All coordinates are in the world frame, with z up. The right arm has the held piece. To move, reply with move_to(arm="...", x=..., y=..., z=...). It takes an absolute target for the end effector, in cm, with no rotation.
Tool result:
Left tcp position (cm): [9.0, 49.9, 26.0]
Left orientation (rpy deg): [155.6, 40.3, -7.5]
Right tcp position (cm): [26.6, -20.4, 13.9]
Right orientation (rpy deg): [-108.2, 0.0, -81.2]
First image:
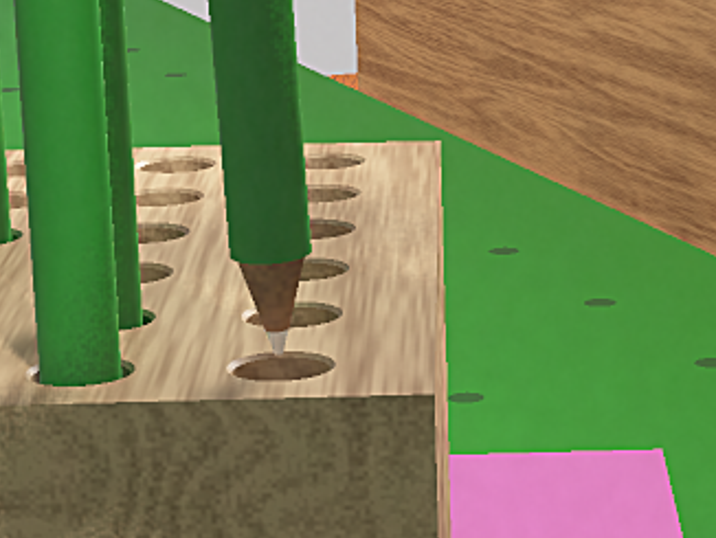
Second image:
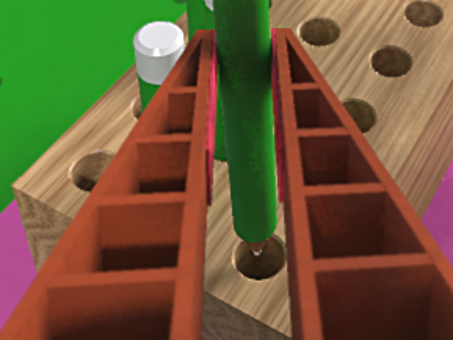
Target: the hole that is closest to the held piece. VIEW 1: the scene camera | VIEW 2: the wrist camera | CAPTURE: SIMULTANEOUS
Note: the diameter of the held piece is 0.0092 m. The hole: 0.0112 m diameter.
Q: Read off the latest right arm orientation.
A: [-108.2, 0.0, -81.2]

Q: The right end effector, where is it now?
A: [26.6, -20.4, 13.9]
